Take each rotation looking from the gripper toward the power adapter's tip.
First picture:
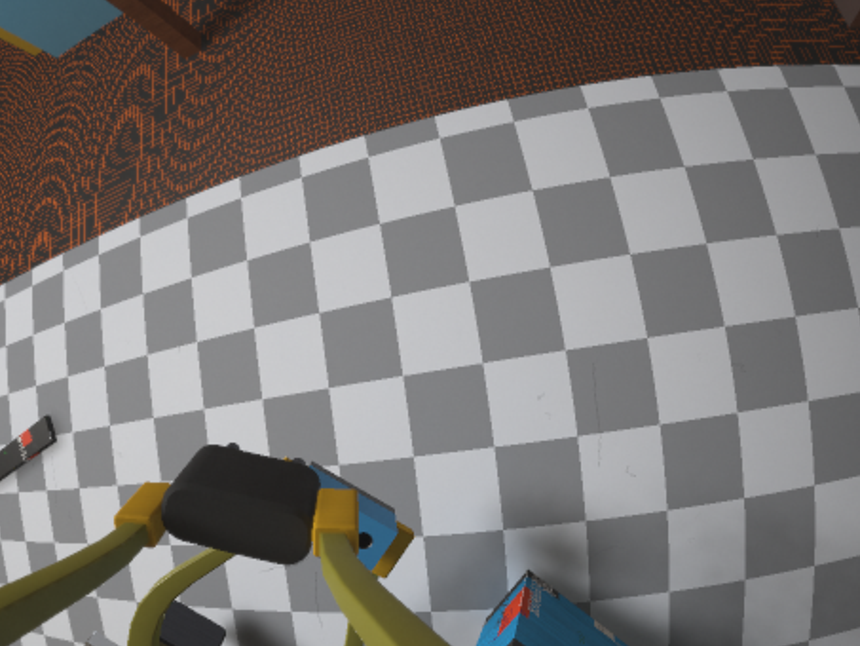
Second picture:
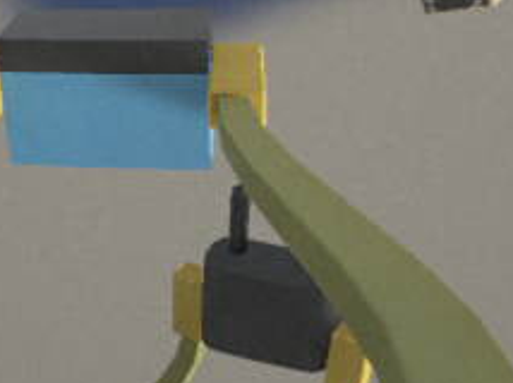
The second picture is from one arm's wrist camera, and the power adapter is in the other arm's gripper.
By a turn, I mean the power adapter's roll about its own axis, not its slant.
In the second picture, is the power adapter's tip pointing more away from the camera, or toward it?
Toward
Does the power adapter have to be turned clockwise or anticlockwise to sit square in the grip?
Anticlockwise
